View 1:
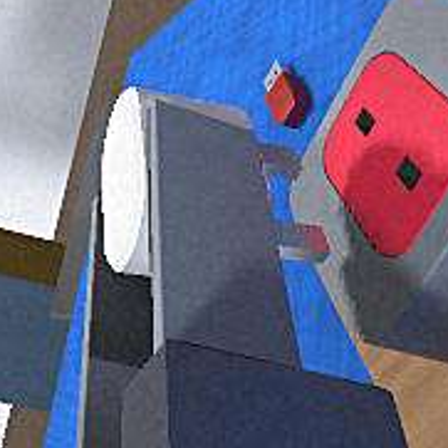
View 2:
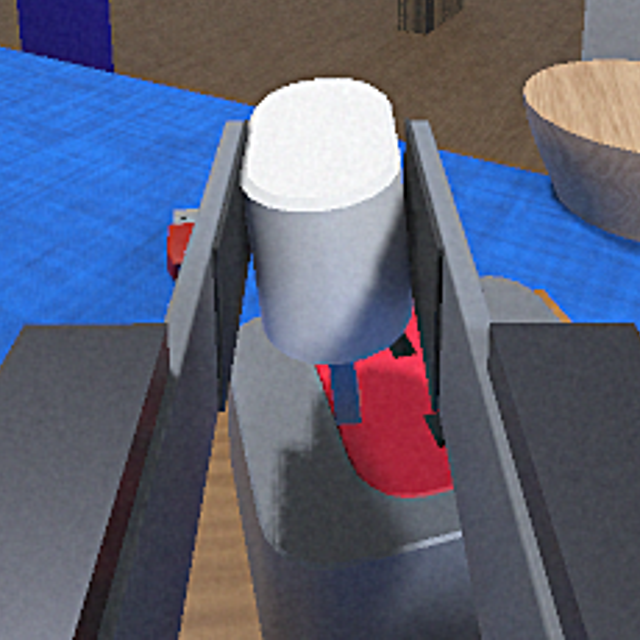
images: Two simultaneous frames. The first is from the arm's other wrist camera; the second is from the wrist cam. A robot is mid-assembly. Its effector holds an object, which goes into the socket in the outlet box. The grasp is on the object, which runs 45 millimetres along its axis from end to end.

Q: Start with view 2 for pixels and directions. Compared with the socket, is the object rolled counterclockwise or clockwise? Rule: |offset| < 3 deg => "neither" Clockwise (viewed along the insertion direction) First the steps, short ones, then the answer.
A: Across its tip, its midline runs from x=335, y=358 to x=357, y=356
Matched to the socket, that would run from x=335, y=360 to x=357, y=354
So it's rolled about 15° clockwise
So: clockwise
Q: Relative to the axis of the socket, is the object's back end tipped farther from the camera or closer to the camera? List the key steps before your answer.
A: If it were straight, the object would be seen about 50° from end-on
It's seen about 47° from end-on
Its back end leans 50 - 47 = 3° closer to the camera, so its tip points farther from the camera
So: closer
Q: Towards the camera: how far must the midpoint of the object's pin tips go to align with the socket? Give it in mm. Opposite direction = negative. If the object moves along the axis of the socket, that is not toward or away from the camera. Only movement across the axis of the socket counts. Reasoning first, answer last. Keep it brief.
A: View 2: tip at x=346, y=357, socket at x=420, y=383
View 1: tip at x=309, y=202, socket at x=385, y=146
Let g be the gap along the axis, d the offset away from view 2's camera, and s the offset to the right in view 2
s ≈ -13.4 mm
In view 2 it looks 2.8 mm out along the axis: 0.76 g + 0.65 d + 0.03 s = 2.8
In view 1 it looks 17.2 mm across the axis (down is positive): -0.66 d - 0.75 s = 17.2
Solving: g = 13.5 mm, d = -10.8 mm
So: -10.8
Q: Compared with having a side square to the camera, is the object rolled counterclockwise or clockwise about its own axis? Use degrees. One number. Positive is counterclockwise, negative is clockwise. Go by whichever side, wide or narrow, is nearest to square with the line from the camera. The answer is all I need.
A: -4
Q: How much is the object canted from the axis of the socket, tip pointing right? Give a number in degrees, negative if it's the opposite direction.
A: 6
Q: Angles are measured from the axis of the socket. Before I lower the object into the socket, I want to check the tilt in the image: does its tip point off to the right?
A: Yes
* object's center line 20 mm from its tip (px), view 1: x=227, y=189
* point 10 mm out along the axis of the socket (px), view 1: x=348, y=133
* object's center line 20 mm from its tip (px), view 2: x=334, y=260
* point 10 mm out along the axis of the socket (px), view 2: x=421, y=337
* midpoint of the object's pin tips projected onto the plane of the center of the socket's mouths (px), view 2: x=346, y=423
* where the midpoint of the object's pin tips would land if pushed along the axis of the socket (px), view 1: x=361, y=218
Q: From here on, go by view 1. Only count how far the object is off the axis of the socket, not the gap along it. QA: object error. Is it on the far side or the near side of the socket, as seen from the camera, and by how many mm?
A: Far side, 1.9 mm
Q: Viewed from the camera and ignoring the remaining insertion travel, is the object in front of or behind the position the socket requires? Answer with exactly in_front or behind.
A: behind
